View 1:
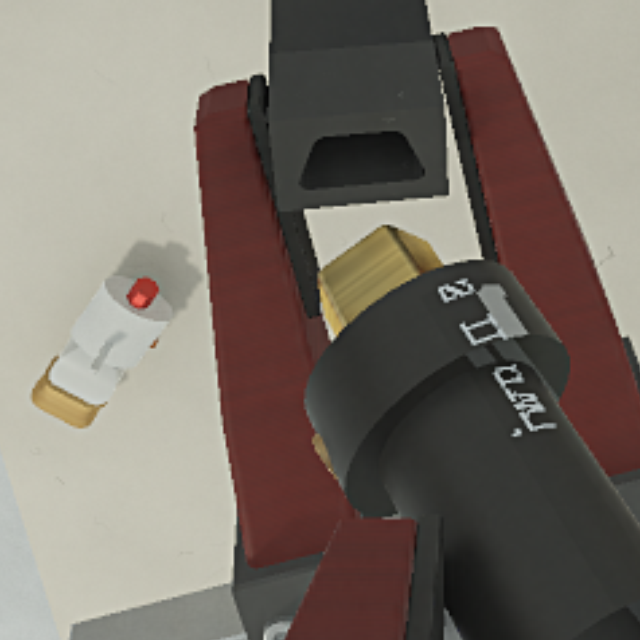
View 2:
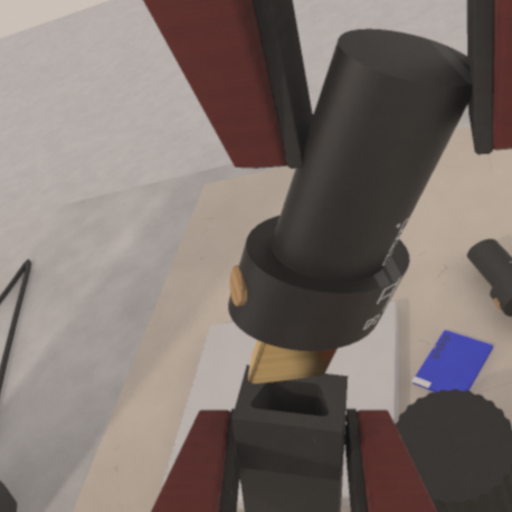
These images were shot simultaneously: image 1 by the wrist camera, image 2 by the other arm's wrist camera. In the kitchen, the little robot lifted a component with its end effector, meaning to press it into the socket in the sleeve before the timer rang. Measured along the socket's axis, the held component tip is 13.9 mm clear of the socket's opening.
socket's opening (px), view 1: [361, 159]
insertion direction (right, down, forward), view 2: [0.02, 0.80, 0.61]
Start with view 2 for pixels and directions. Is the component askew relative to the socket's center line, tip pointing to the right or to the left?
left
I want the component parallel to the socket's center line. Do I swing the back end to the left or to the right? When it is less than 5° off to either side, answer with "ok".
left
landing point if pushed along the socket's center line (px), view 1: [359, 190]
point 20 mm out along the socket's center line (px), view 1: [369, 265]
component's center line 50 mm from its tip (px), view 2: [390, 107]
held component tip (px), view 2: [282, 364]
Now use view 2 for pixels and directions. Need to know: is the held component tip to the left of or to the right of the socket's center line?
left
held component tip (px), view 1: [364, 263]
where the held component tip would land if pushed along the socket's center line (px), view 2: [285, 415]
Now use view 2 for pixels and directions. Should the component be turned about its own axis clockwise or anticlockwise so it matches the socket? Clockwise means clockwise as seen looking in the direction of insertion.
clockwise
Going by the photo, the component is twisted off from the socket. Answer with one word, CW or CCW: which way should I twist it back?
CW
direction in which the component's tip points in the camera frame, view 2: [-0.26, 0.73, 0.63]
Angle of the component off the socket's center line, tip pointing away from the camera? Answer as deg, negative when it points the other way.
4
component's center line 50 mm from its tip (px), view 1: [567, 609]
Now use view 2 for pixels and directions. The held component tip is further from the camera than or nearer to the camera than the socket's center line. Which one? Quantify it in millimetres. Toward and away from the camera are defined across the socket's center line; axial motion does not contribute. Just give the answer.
nearer, 4.1 mm
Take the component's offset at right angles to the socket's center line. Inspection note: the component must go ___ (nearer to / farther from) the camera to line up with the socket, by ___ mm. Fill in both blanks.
Farther from, 4.1 mm
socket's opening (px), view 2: [291, 396]
